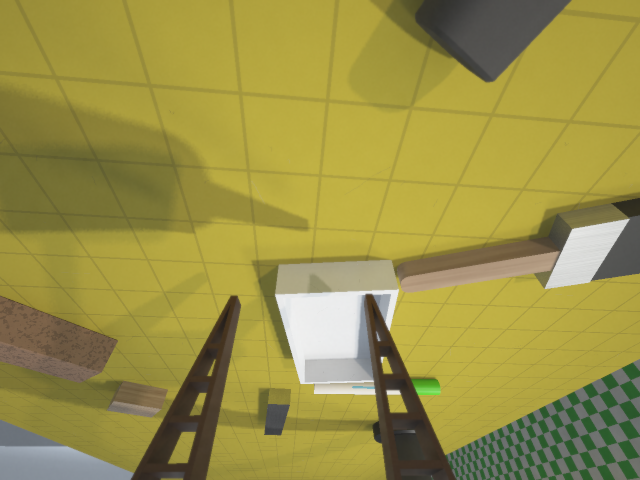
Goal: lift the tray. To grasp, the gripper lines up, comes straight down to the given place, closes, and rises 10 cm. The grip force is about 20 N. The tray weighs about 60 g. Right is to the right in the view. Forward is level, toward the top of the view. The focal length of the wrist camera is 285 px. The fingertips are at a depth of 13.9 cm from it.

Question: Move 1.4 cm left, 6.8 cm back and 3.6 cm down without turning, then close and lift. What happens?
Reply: It's held firmly, and lifts cleanly.
